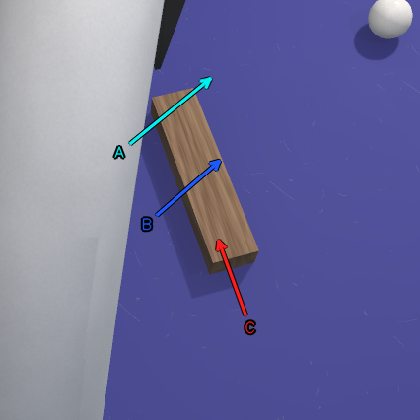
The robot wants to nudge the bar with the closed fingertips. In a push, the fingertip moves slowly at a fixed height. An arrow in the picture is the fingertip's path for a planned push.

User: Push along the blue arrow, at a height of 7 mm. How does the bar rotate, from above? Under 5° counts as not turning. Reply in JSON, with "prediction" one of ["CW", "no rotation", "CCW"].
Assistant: {"prediction": "no rotation"}
